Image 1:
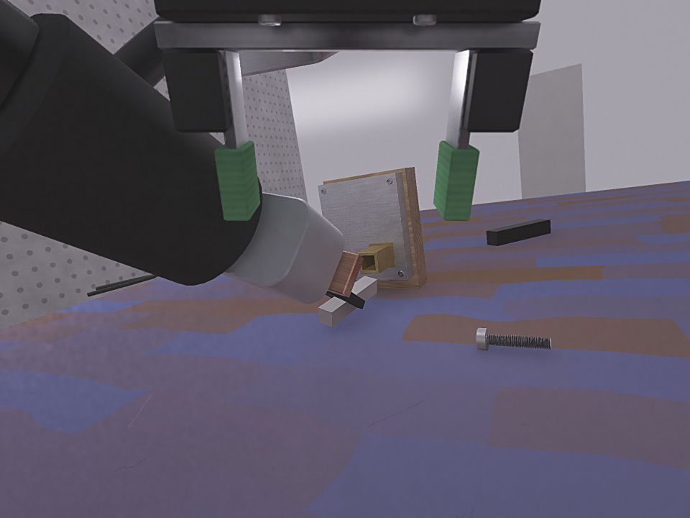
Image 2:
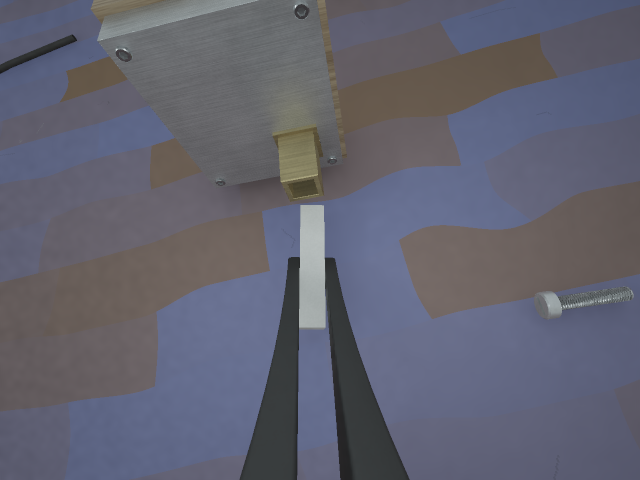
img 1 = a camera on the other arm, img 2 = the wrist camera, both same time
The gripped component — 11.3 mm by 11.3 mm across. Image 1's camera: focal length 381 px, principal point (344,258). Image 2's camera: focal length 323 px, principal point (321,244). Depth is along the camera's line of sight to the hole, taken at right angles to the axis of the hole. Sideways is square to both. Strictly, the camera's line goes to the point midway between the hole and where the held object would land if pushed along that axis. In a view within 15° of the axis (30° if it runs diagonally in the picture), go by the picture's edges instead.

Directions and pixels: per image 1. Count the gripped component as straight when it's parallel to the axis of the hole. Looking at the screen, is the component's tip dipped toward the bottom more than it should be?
No
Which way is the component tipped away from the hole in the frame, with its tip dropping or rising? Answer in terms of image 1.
rising
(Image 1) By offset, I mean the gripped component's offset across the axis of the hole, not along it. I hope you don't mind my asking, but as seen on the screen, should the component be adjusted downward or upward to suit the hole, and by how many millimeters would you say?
Upward, 15 mm
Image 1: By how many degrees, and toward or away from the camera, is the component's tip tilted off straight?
8 degrees, toward the camera.
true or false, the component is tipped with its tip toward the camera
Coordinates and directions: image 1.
true
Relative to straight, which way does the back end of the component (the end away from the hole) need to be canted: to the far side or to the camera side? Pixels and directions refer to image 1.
Camera side
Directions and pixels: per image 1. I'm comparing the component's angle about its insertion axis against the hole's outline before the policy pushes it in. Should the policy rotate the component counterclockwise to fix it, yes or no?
Yes.
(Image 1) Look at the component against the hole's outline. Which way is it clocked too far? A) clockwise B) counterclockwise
A
